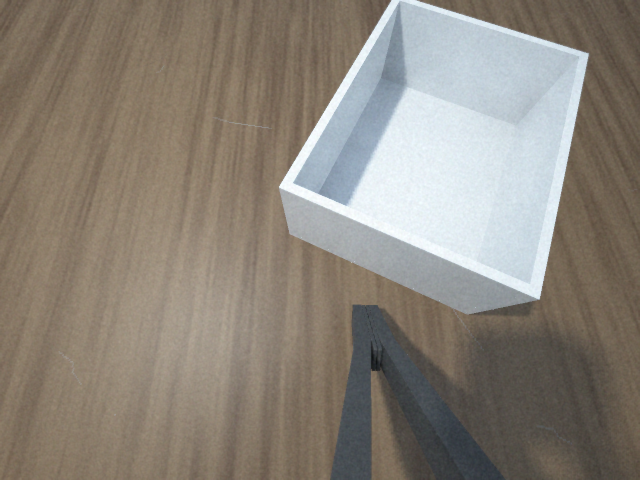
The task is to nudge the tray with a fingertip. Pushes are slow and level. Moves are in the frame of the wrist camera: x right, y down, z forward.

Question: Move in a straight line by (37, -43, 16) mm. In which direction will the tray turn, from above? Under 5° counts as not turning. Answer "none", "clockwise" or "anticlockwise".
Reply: anticlockwise
